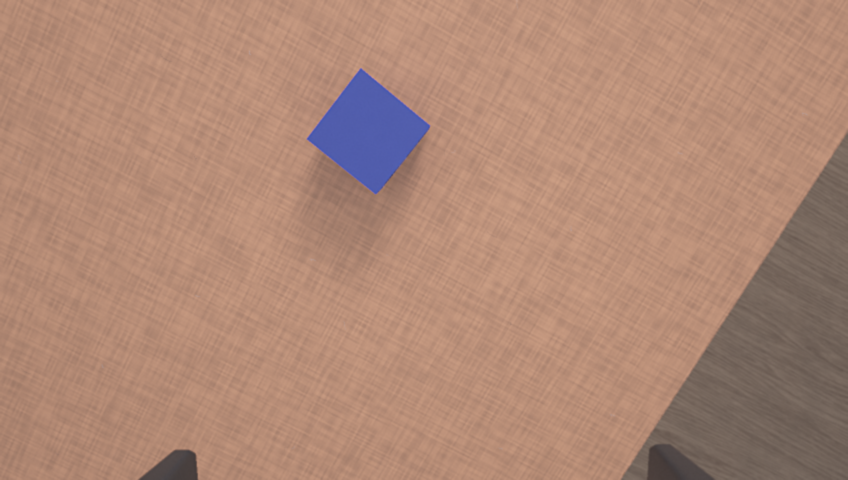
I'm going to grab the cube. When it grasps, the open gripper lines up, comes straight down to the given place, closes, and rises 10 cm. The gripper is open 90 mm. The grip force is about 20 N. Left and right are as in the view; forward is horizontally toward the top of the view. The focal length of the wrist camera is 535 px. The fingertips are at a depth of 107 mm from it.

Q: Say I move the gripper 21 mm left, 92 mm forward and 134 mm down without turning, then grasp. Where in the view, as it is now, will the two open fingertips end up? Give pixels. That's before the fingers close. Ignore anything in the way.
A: (264, 82) and (479, 80)

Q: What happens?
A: It slips out as the fingers close.

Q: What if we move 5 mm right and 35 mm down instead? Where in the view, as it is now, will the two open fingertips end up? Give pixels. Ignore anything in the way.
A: (272, 394) and (612, 391)

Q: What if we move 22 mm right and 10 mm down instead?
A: (317, 446) and (728, 441)

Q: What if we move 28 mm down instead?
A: (243, 407) and (601, 403)
